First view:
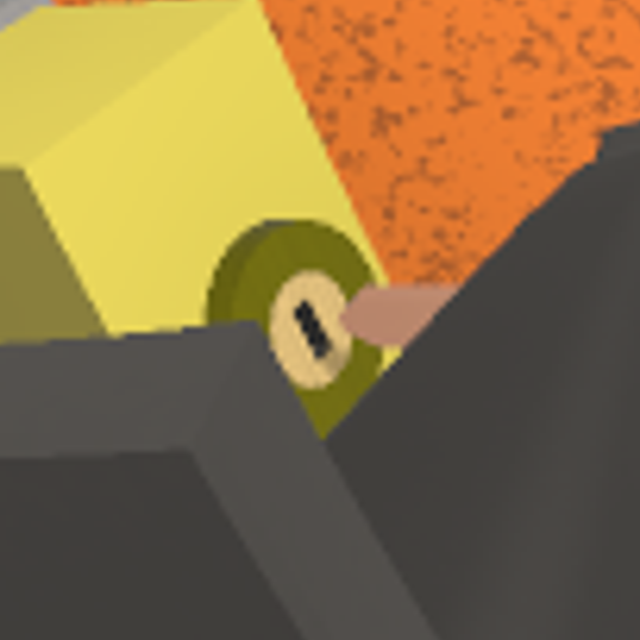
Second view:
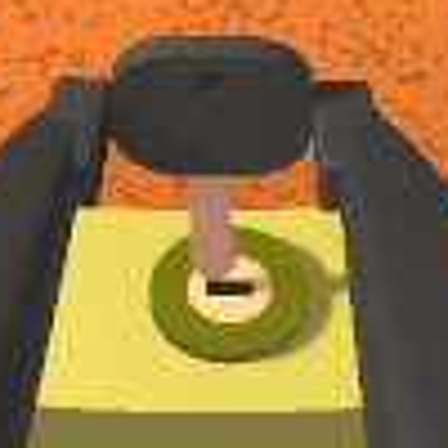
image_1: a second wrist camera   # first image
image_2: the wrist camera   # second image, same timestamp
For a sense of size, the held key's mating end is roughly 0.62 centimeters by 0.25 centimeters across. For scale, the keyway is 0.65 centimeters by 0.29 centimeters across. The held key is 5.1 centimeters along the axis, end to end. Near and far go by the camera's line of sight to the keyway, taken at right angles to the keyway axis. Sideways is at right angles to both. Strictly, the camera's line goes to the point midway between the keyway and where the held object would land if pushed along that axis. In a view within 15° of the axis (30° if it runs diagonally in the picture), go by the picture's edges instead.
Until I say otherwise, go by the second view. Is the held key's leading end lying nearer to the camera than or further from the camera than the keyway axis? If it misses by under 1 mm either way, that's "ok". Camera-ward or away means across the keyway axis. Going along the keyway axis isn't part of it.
ok

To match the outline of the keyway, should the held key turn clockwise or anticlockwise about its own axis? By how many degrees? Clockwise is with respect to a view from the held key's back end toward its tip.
Unclear from this view: probably between 25° clockwise and 6° anticlockwise. A closer look or another angle would help.

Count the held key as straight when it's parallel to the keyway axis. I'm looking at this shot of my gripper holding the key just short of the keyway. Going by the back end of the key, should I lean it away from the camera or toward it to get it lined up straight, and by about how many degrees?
Toward the camera, 3°

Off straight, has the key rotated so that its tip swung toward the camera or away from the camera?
Toward the camera

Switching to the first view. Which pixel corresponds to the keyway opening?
(312, 330)

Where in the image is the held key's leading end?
(346, 317)

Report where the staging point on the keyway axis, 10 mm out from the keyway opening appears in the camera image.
(392, 334)

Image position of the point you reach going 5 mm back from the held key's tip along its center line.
(389, 317)

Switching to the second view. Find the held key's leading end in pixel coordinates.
(214, 272)

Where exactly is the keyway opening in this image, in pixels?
(229, 288)

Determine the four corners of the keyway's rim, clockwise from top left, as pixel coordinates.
(207, 280), (252, 280), (252, 296), (206, 296)

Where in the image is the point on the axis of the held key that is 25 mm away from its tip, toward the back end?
(212, 177)

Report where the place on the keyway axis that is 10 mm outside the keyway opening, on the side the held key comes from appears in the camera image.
(229, 258)

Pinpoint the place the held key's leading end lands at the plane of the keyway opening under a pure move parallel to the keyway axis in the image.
(215, 289)

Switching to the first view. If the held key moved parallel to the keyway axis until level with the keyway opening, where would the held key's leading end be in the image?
(303, 314)
